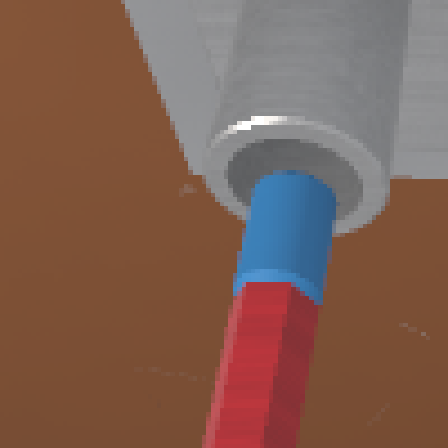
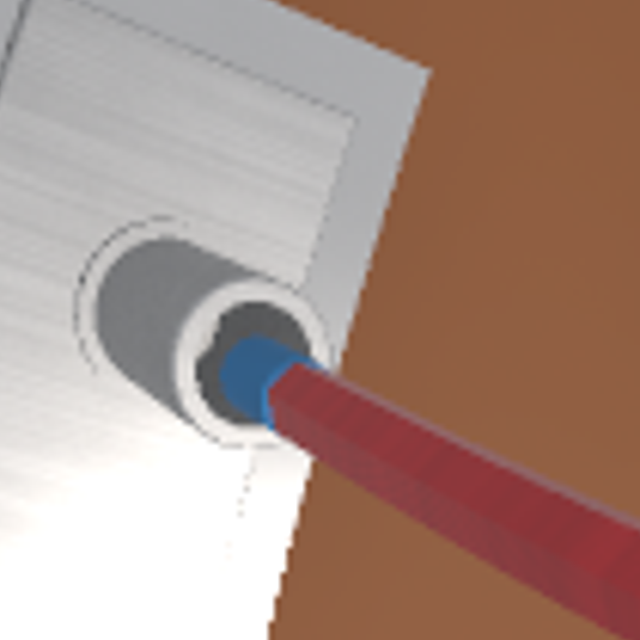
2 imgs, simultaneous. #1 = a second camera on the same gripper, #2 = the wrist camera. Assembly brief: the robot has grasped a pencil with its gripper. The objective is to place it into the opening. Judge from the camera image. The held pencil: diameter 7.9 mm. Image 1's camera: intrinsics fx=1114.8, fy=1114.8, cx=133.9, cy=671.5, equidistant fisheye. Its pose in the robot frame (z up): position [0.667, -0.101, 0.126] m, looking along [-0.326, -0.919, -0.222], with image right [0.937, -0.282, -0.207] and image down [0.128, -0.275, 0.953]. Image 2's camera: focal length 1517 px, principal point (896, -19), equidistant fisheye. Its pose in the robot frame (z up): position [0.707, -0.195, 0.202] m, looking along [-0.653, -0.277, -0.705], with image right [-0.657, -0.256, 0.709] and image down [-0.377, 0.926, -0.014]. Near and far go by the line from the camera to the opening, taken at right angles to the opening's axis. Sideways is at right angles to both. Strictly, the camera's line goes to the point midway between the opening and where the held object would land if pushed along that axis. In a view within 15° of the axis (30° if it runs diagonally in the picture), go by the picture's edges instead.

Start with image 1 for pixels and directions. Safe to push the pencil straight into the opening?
Yes. It's lined up and straight, so slide it straight in.
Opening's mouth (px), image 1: (294, 183)
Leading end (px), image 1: (296, 190)
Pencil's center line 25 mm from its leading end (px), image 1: (254, 419)
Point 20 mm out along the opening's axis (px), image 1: (261, 358)
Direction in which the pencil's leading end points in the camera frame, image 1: [0.21, -0.95, 0.23]
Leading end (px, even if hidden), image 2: (253, 373)
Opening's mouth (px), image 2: (254, 365)
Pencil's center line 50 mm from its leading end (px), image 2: (501, 511)
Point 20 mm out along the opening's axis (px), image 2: (334, 409)
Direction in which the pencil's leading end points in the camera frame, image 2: [-0.71, 0.01, 0.71]
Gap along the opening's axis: 1.5 mm
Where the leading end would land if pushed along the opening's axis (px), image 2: (248, 370)
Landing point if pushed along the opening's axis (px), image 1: (298, 179)
